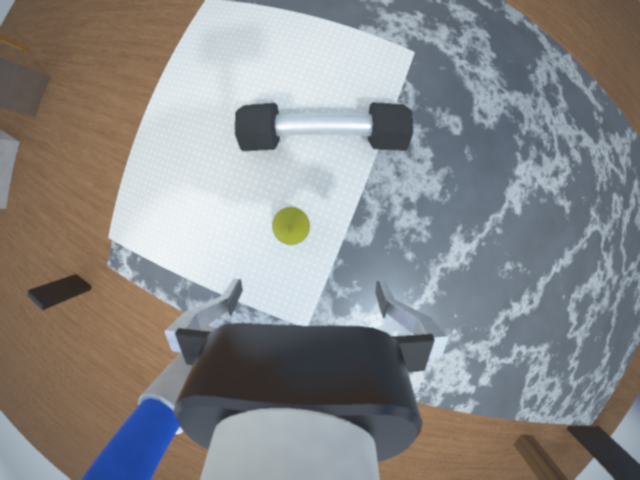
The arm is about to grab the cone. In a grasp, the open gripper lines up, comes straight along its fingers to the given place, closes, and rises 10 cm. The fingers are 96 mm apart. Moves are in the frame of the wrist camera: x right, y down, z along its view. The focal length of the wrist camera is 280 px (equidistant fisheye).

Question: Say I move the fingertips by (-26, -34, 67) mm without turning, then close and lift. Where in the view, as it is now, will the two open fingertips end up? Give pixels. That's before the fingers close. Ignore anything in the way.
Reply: (235, 238) and (334, 239)

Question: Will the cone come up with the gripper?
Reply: No.

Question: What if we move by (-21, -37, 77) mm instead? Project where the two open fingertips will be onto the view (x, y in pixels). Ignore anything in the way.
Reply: (243, 235) and (339, 236)

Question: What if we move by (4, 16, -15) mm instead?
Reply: (243, 311) and (385, 313)
